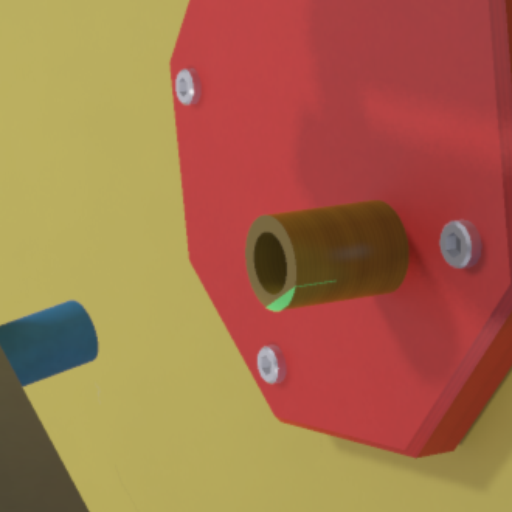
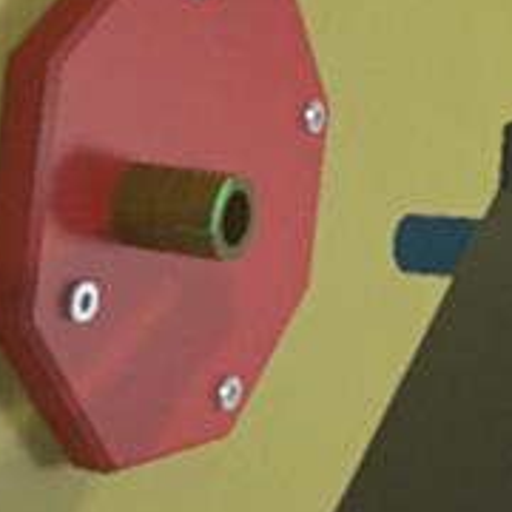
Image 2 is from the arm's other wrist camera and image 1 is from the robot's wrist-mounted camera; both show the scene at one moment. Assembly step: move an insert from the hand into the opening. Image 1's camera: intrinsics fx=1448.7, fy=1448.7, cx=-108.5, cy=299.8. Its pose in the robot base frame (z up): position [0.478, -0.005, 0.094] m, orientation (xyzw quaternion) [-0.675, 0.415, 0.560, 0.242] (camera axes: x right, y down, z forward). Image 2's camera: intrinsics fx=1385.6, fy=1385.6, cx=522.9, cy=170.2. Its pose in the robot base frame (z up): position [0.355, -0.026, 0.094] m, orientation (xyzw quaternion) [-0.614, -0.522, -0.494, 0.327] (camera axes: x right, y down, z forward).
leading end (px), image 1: (81, 330)
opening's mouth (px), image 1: (270, 263)
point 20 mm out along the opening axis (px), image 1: (87, 290)
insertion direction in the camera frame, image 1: [0.96, -0.14, 0.26]
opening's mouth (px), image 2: (236, 218)
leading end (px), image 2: (408, 243)
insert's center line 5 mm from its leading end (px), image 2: (451, 246)
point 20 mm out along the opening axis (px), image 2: (404, 242)
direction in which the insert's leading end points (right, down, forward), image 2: [-0.89, -0.04, 0.46]
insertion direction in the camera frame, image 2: [-0.95, -0.11, 0.30]
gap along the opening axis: 2.23 cm
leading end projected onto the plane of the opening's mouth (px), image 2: (215, 216)
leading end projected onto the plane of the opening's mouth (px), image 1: (288, 298)

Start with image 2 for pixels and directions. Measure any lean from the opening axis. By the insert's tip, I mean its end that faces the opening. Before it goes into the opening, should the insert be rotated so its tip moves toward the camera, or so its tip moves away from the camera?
It should be rotated so its tip moves toward the camera.

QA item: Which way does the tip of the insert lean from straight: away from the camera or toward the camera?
The tip leans 10° away from the camera.

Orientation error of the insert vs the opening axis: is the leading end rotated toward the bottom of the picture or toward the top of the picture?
down

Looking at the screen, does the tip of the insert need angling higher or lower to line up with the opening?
Higher

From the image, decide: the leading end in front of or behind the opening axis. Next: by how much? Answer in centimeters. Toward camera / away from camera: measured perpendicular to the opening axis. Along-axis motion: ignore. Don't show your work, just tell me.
0.46 cm in front

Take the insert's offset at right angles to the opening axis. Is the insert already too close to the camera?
Yes

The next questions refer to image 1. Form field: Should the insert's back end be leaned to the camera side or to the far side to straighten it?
The back end should be leaned 3° to the far side.

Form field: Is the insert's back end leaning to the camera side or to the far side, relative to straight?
The back end leans 3° to the camera side.
